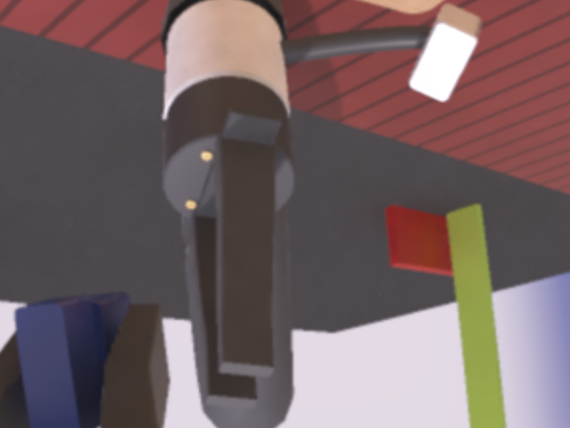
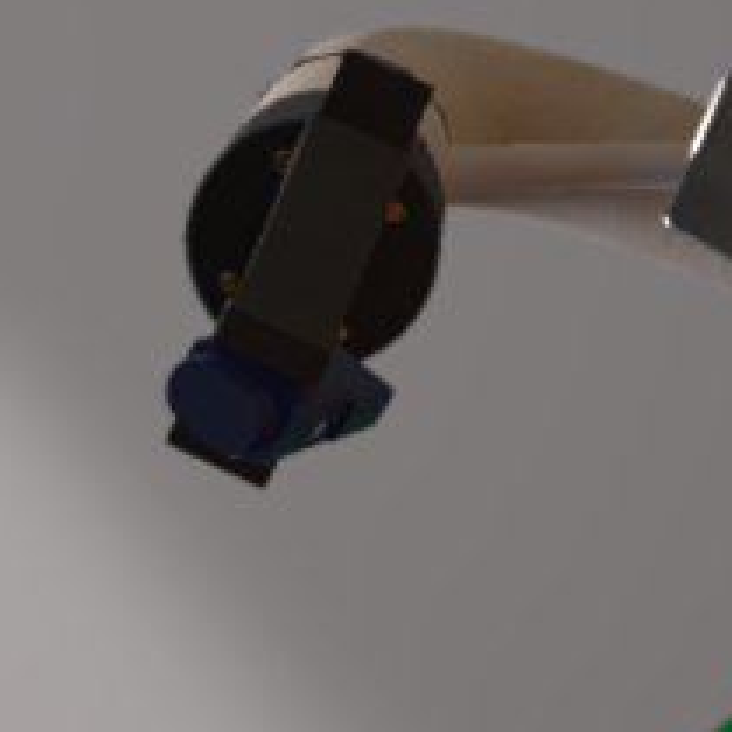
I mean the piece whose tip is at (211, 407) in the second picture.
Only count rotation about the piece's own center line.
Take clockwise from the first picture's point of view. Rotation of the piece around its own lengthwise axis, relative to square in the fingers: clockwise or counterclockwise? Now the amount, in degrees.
counterclockwise, 6 degrees
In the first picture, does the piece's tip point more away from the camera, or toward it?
away
